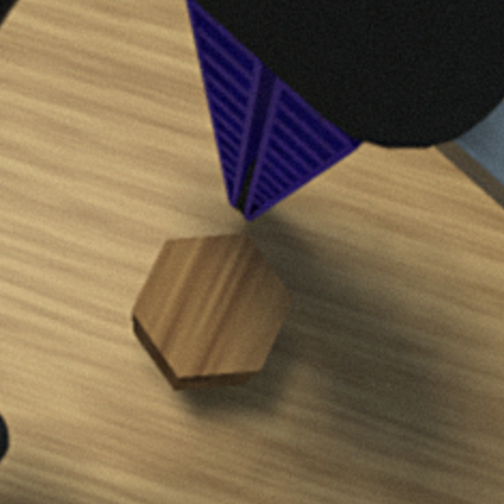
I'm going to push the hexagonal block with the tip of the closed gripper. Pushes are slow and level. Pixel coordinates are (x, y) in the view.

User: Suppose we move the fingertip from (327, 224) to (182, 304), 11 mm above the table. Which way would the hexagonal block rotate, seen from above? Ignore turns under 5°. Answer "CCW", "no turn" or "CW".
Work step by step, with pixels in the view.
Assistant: In the view, it goes mostly left.
The center of mass is at (207, 316). Projected to the push's height, it's at (206, 320).
The push's line passes above the center of mass.
Pushing left, above the center of mass, turns it counterclockwise.
Answer: CCW
